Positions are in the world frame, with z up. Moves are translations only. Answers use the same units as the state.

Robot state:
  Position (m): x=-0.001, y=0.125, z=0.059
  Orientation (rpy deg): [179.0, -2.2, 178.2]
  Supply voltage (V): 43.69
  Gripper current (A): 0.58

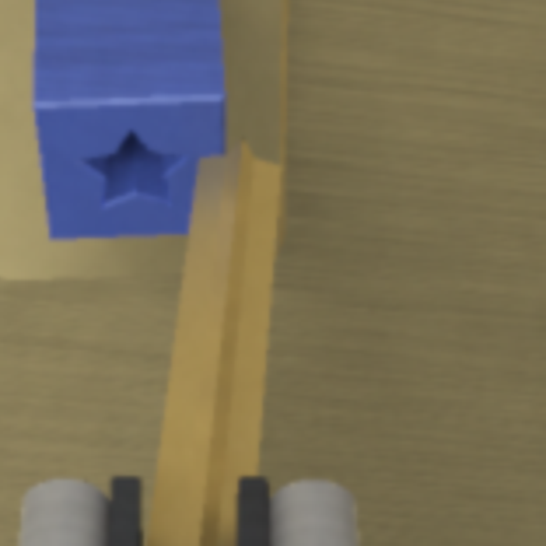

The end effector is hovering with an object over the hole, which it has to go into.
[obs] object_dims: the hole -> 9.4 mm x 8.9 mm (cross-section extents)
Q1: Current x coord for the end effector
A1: -0.001
